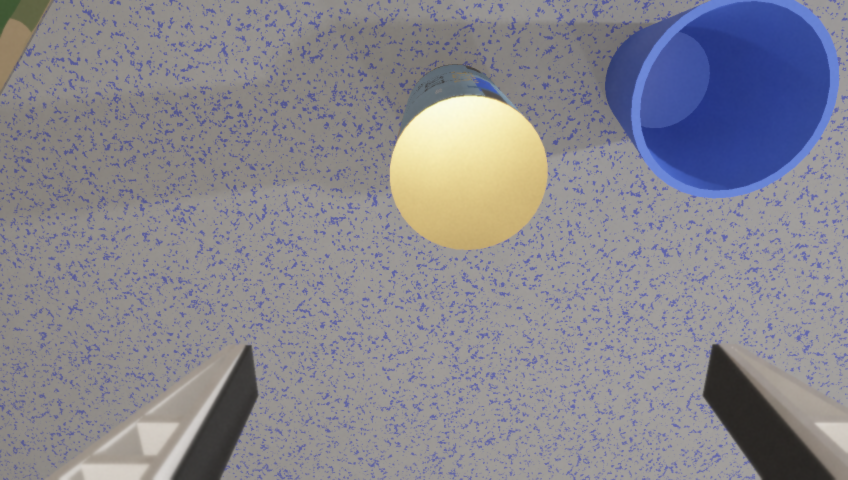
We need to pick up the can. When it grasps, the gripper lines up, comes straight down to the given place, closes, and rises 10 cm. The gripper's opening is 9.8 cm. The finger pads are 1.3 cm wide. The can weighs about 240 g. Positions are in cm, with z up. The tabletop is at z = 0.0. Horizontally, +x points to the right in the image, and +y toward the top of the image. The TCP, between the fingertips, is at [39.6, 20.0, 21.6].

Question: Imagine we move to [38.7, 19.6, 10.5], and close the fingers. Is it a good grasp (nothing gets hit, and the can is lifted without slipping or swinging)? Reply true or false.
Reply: false
